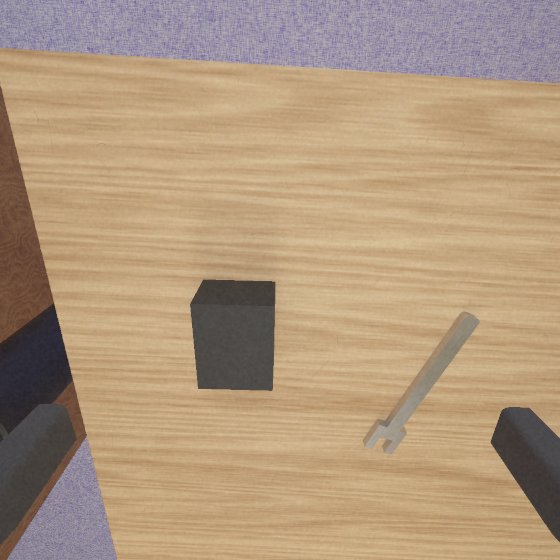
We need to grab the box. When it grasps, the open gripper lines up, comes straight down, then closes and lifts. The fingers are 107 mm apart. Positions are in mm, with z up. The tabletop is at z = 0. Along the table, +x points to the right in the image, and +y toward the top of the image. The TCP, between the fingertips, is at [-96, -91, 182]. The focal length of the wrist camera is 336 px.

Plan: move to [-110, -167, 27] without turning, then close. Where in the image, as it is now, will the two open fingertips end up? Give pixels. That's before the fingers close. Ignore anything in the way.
[195, 336] and [334, 337]

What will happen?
It's held firmly, and lifts cleanly.

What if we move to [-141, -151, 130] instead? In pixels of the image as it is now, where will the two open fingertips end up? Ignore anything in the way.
[73, 428] and [301, 430]
